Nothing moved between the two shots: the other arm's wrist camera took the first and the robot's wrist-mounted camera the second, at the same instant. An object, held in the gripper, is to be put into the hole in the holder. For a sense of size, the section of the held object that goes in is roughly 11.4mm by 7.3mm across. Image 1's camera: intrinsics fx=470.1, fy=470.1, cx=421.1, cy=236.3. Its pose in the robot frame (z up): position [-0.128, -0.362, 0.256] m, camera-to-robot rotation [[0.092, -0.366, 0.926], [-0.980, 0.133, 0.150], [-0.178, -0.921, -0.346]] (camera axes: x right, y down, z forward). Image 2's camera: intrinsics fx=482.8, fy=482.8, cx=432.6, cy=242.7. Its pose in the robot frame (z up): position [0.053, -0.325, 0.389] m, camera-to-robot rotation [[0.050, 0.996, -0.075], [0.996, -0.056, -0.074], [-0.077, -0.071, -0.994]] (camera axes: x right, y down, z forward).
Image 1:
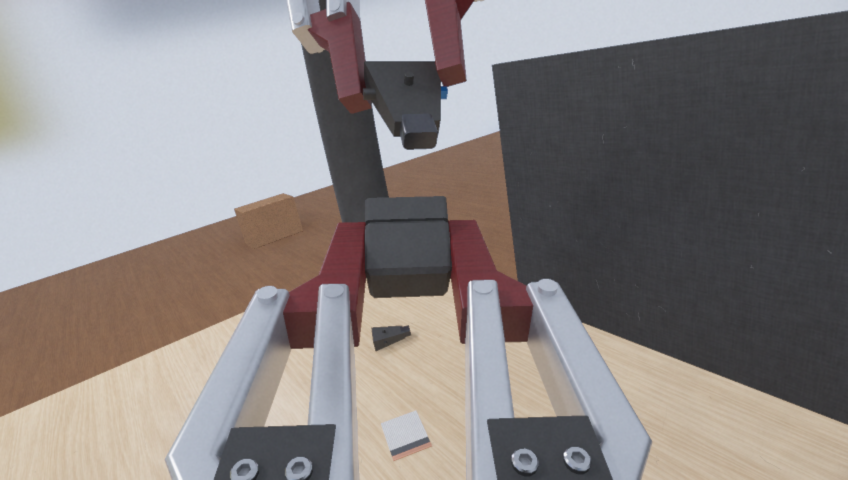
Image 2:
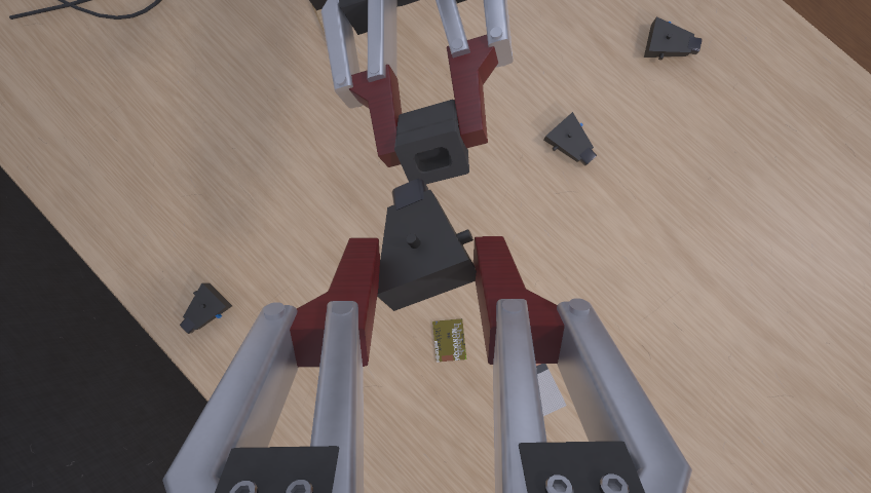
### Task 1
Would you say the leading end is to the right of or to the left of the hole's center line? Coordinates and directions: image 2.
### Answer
Left
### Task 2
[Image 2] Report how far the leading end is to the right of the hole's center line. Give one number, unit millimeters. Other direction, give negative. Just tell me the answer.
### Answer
-7.4
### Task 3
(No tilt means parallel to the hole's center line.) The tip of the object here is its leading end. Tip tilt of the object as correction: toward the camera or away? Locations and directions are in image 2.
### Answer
As correction, the tip should be tilted 7° away from the camera.
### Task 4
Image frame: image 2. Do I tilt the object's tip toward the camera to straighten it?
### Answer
No.
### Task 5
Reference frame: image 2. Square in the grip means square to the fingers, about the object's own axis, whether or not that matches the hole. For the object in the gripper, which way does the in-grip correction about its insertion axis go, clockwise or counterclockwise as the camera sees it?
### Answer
clockwise
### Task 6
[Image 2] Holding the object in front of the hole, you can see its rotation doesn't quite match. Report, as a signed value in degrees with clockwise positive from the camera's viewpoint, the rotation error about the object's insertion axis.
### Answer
-6 degrees
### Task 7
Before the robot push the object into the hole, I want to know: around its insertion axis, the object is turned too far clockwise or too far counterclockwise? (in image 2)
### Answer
Too far counterclockwise
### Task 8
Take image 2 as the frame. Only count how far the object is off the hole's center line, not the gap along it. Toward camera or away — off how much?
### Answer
4.4 mm toward the camera.
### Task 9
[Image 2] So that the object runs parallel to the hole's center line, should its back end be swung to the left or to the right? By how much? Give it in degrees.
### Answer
Left, 11°
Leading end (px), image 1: (420, 141)
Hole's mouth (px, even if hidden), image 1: (406, 214)
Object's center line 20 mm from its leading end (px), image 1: (410, 104)
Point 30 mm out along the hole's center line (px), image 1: (403, 138)
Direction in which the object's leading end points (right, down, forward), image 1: [0.18, 0.76, -0.62]
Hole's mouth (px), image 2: (432, 160)
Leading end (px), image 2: (410, 189)
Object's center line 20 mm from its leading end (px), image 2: (419, 236)
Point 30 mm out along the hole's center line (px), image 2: (431, 214)
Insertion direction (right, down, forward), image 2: [0.01, -0.71, 0.71]
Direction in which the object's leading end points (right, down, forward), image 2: [-0.17, -0.79, 0.59]
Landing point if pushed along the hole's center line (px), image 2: (413, 149)
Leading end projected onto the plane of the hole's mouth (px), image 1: (424, 202)
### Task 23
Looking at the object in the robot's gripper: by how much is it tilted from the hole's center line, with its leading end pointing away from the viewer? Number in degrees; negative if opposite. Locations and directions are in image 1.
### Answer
-11
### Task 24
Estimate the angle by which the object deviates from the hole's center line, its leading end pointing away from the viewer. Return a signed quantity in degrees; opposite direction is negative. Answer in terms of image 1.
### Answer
-11
